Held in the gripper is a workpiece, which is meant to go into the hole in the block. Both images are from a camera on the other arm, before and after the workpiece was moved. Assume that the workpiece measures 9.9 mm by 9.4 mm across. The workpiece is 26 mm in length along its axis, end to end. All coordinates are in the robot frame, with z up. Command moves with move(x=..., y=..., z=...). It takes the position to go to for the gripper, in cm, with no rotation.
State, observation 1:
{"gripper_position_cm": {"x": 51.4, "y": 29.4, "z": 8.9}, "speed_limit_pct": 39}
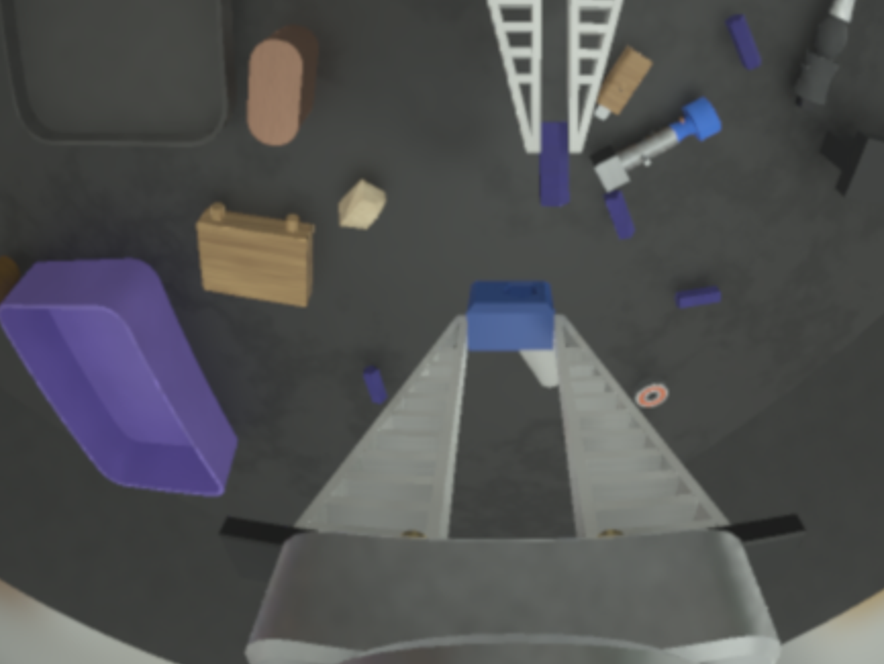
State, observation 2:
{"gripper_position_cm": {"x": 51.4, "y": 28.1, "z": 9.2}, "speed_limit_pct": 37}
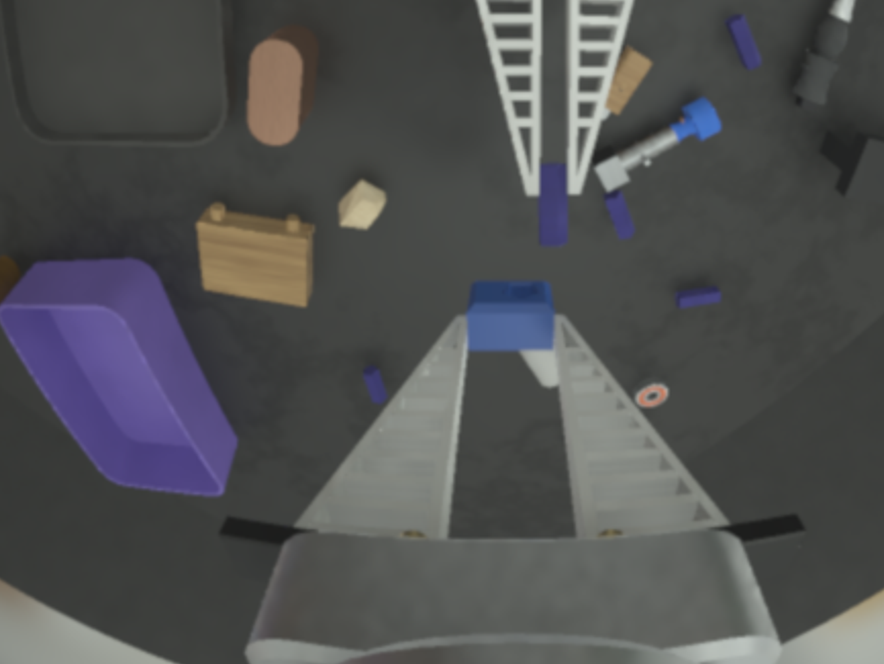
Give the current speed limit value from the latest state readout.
37%

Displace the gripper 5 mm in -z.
move(x=51.4, y=28.1, z=8.7)
